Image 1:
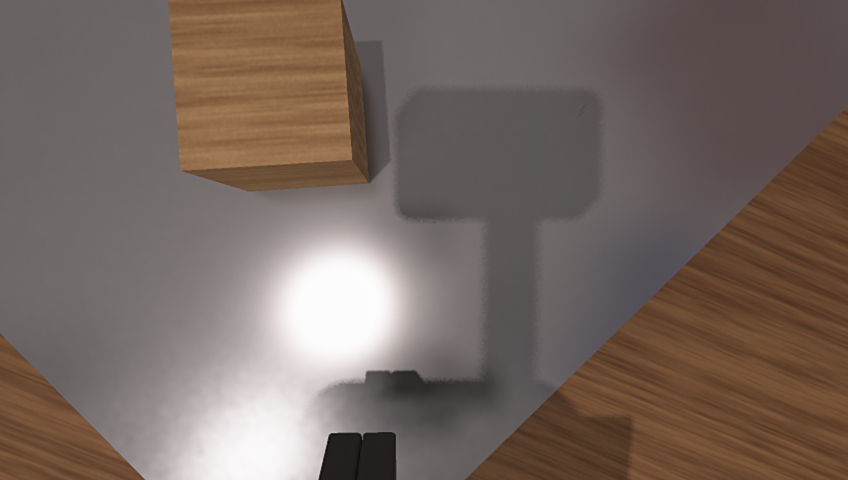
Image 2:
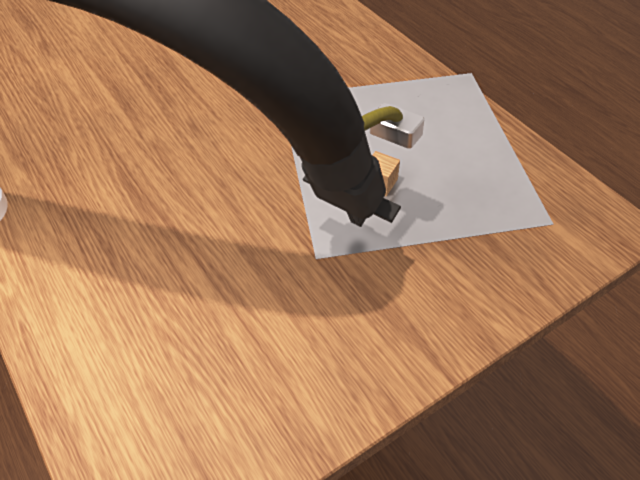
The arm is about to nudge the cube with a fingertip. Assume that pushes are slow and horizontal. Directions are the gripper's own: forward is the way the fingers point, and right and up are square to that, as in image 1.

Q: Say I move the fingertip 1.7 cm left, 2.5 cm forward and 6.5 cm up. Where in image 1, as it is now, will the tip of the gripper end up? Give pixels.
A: [289, 150]

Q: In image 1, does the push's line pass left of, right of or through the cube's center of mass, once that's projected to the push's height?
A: Through it

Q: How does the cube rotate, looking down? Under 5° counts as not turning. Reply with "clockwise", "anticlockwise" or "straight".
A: straight
